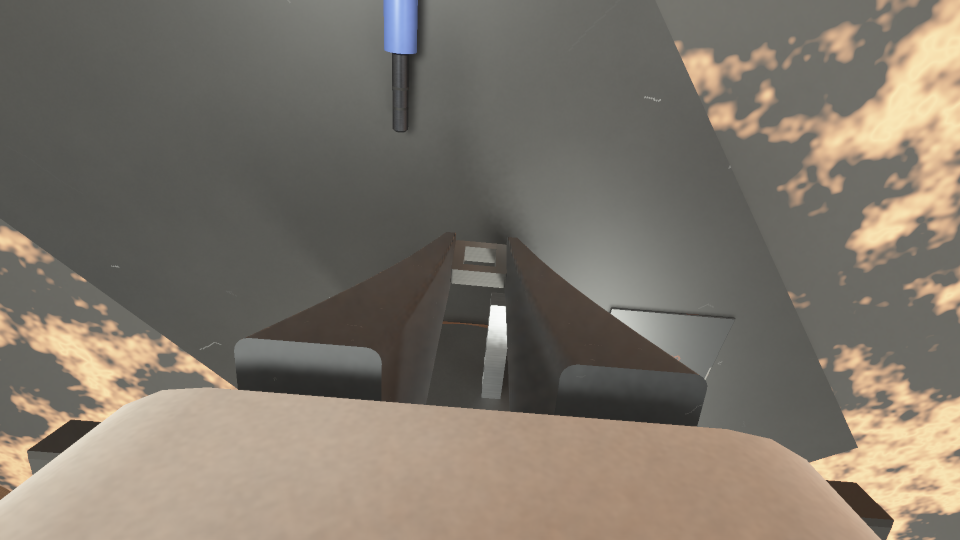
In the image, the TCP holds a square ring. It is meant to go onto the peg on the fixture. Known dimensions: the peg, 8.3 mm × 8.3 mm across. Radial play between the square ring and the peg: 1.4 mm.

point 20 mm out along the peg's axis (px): [507, 254]

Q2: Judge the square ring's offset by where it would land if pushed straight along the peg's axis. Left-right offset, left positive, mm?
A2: 9.5 mm
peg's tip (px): [501, 299]
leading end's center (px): [478, 270]

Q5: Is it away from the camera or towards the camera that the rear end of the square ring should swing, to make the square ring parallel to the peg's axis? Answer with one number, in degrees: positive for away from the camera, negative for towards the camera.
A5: +2

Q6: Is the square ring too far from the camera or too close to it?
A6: Too close to the camera, by 4.3 mm.

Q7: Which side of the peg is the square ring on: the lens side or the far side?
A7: the lens side
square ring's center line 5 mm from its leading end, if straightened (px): [479, 258]
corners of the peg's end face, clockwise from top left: [491, 292], [512, 294], [512, 307], [490, 305]
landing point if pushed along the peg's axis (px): [476, 303]
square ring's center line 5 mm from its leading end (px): [479, 258]
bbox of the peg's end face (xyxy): [490, 292, 512, 307]
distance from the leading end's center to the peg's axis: 10.5 mm
